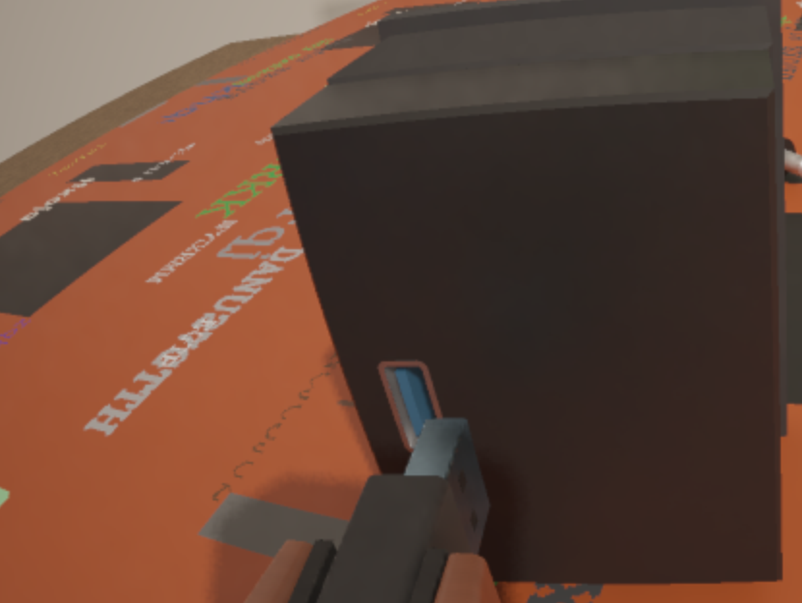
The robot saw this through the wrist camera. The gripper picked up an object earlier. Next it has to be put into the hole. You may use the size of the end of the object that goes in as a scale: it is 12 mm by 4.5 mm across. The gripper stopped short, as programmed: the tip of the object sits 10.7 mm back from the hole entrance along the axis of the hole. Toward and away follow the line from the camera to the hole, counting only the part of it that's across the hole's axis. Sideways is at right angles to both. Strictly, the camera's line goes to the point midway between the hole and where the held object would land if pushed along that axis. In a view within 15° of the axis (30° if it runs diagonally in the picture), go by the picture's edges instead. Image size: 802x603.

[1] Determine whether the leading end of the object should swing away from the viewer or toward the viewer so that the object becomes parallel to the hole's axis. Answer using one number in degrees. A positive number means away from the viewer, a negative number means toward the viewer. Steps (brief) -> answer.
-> Leading end at [458, 463]
10 mm back along its center line: [437, 531]
If it were straight, that would be at [433, 533]
The difference has a component of 3.3 px toward the viewer
At about 6.46 px/mm, that's 3.3 / 6.46 = 0.5 mm
Its back end leans asin(0.5 / 10) = 3° that way, so its leading end points away from the viewer
So: -3

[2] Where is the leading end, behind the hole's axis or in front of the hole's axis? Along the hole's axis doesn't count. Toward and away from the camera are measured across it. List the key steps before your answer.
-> Leading end at [458, 463], hole at [415, 409]
Gap along the axis ≈ 10.7 mm
Pushed straight in, it lands at [482, 399]
Its miss has a component of 36.4 px toward the viewer
Scale that way ≈ 6.31 px/mm
Offset = 36.4 / 6.31 = 5.8 mm
So: In front
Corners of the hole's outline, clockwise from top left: [383, 366], [421, 365], [447, 449], [411, 448]
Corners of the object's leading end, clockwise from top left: [425, 417], [467, 416], [490, 505], [451, 505]
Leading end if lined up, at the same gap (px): [387, 471]
